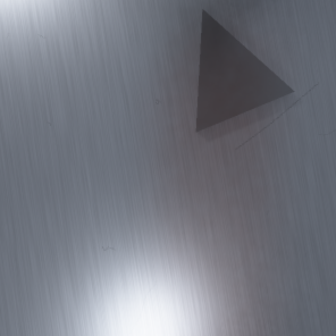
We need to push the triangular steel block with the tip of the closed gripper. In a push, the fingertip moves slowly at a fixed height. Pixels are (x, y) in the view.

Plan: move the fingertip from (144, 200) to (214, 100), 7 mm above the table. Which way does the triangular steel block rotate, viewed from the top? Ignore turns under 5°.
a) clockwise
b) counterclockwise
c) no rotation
c
